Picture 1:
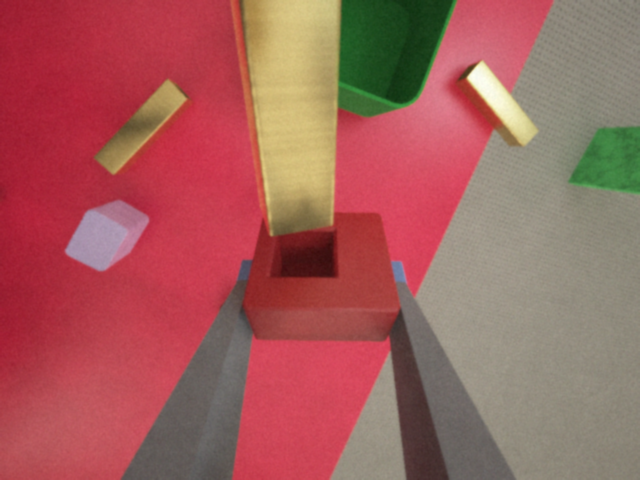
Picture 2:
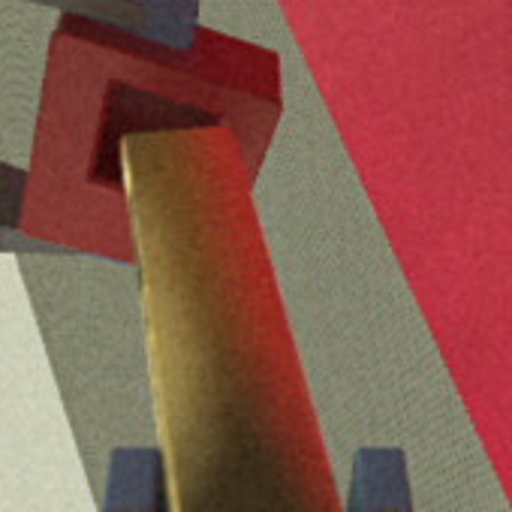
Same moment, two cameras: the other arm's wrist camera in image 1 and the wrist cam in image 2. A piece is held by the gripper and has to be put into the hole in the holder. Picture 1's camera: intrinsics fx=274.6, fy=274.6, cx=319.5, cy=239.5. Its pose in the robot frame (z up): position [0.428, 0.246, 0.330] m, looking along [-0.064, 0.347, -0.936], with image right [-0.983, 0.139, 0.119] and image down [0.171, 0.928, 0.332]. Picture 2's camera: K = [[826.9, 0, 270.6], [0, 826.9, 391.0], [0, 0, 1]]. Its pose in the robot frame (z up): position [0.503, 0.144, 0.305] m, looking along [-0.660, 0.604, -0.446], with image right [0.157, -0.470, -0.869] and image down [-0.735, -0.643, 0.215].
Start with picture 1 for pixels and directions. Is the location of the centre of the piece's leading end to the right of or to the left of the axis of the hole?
Left
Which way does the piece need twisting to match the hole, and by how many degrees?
Clockwise, 18.9°
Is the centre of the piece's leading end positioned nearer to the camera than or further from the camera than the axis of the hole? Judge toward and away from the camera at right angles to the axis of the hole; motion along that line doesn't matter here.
Further
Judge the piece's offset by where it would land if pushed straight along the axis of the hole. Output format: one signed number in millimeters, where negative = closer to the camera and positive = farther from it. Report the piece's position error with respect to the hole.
5.3
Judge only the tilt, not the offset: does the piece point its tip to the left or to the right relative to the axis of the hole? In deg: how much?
Left, 0.9 degrees
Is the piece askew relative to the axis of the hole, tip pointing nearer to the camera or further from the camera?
Nearer
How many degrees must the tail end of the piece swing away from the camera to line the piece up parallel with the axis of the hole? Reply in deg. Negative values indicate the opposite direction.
-10.5
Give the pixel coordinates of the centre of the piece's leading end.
(295, 214)
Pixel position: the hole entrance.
(303, 250)
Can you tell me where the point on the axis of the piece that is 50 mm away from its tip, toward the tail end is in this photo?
(282, 15)
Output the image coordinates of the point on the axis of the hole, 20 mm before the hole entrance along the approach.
(301, 204)
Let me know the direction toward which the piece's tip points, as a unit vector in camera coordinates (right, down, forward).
[0.00, 0.81, 0.59]
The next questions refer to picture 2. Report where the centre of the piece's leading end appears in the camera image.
(180, 178)
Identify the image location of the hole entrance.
(155, 149)
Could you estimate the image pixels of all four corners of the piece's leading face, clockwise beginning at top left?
(118, 135), (233, 125), (234, 217), (131, 228)
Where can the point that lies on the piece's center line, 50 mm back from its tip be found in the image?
(221, 380)
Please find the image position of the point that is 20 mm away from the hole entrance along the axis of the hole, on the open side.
(146, 208)
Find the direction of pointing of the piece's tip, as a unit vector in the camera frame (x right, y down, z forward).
[-0.19, -0.75, 0.64]
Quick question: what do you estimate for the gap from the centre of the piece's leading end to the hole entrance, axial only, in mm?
11.8 mm
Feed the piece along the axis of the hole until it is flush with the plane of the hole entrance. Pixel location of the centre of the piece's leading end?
(183, 145)
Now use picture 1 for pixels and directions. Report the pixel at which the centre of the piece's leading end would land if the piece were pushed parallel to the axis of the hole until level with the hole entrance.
(297, 239)
